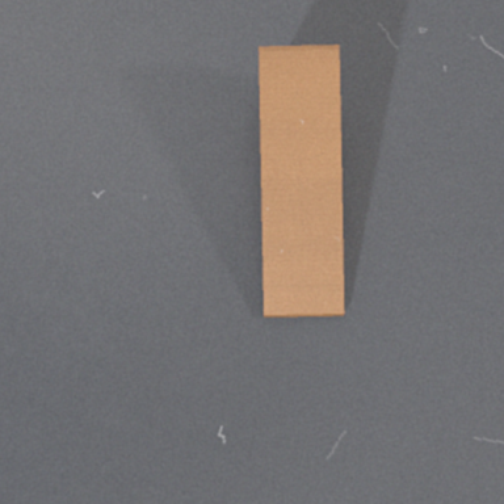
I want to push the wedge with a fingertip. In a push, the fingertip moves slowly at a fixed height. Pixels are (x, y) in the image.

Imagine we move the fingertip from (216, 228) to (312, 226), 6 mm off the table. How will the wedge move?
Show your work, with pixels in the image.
In the image, it goes mostly right.
The center of mass is at (299, 156). Projected to the push's height, it's at (299, 164).
The push's line passes below the center of mass.
Pushing right, below the center of mass, turns it counterclockwise.
Answer: It slides, and turns counterclockwise by about 30° (seen from above).
